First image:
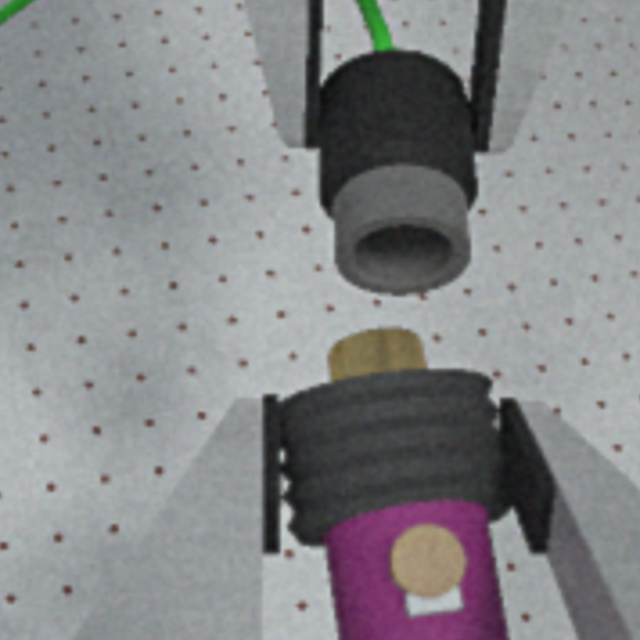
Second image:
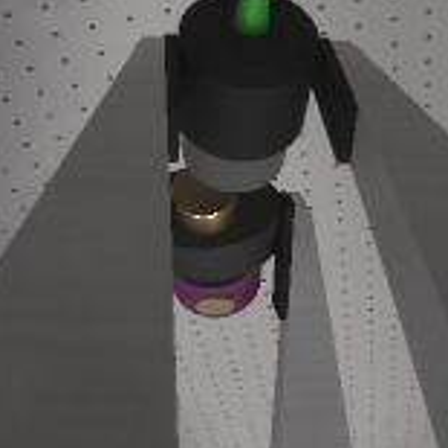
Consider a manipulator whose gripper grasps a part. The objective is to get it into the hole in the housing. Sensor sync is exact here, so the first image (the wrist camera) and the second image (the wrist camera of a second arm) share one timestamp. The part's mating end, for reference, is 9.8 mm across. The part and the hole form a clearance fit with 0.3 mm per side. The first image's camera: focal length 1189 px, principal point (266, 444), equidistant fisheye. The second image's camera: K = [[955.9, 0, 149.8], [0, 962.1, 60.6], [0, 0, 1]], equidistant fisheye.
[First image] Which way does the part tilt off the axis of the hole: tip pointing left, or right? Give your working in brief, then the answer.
Tip at (374, 347)
20 mm back along its center line: (407, 539)
If it were straight, that would be at (381, 532)
The difference has a component of 24.9 px right
At about 10.59 px/mm, that's 24.9 / 10.59 = 2.4 mm
Its rear end leans asin(2.4 / 20) = 7° that way, so its tip points left
Answer: Left
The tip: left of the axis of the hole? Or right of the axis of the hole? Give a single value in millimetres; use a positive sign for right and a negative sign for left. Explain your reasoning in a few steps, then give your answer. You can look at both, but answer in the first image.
Tip at (374, 347), hole at (403, 257)
Gap along the axis ≈ 10.3 mm
Pushed straight in, it lands at (370, 263)
Its miss has a component of 33.4 px left
Scale that way ≈ 9.52 px/mm
Offset = 33.4 / 9.52 = 3.5 mm
Answer: -3.5
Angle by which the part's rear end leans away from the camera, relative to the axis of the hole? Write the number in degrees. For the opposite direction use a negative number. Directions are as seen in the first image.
+8
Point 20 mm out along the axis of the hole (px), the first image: (414, 428)
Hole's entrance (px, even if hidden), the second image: (233, 150)
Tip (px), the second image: (204, 187)
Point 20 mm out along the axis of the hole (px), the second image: (222, 231)
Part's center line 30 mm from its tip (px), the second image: (215, 271)
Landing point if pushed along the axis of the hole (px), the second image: (209, 143)
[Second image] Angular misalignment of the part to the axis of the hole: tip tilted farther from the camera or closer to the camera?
Closer
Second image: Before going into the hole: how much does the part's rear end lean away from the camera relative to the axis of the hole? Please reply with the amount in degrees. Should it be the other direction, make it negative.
+8
